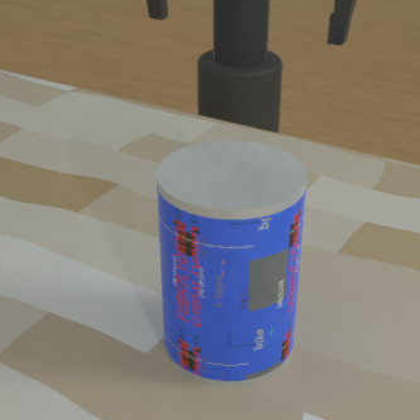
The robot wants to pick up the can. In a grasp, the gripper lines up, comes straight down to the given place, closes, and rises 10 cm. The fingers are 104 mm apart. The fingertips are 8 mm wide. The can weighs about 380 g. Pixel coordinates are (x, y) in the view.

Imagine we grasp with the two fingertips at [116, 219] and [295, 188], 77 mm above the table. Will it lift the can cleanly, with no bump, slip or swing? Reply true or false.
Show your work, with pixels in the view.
Way in: clear.
The fingers overlap it by 33 mm from their tips.
They meet a corner or a slope.
That's too steep for friction to hold.
Answer: false
